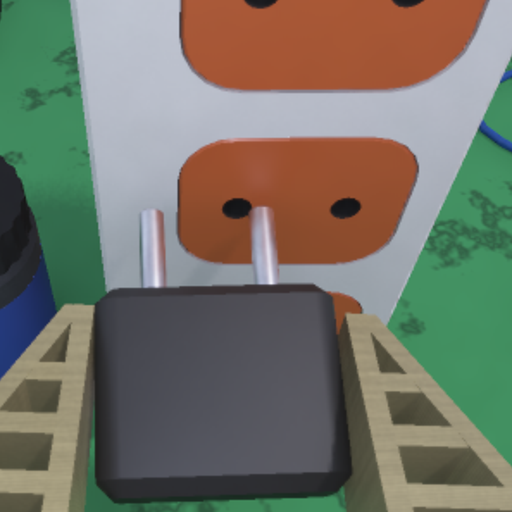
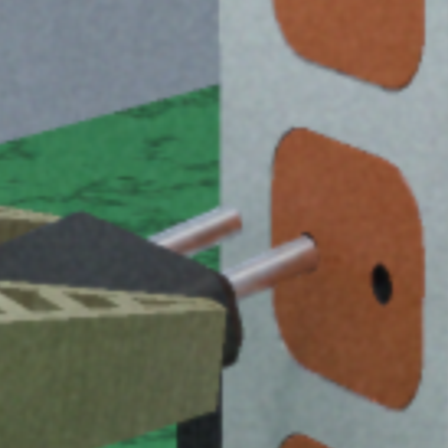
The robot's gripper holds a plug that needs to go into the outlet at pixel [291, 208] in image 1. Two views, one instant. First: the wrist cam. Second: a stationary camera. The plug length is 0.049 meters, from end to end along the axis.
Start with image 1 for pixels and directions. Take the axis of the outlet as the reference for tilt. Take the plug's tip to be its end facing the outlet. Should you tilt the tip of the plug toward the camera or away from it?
away
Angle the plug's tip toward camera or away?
away
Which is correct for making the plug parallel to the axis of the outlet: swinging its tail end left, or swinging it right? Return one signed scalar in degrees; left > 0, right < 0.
0
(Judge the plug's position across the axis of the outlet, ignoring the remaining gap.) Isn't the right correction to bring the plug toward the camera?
No
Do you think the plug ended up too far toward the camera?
Yes
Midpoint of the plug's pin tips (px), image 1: (206, 211)
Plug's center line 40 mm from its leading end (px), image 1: (219, 440)
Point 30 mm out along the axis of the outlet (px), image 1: (308, 354)
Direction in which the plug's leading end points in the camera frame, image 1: [-0.03, -0.95, 0.30]
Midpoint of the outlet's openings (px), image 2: (344, 268)
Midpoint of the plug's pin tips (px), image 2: (274, 234)
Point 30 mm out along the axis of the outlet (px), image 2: (130, 296)
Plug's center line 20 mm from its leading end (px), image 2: (142, 291)
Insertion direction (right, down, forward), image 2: [0.88, -0.13, 0.46]
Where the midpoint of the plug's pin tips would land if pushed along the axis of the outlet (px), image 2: (287, 232)
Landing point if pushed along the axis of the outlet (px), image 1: (205, 203)
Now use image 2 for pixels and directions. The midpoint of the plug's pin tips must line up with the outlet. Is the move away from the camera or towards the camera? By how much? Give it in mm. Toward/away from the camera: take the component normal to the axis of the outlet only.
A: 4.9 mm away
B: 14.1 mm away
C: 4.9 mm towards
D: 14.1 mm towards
D
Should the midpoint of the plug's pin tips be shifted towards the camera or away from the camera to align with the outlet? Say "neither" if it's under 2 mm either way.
Towards
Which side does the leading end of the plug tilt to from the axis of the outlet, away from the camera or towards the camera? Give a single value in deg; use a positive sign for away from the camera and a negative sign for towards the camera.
-2
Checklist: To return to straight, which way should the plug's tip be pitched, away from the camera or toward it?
The tip should be pitched 2° away from the camera.
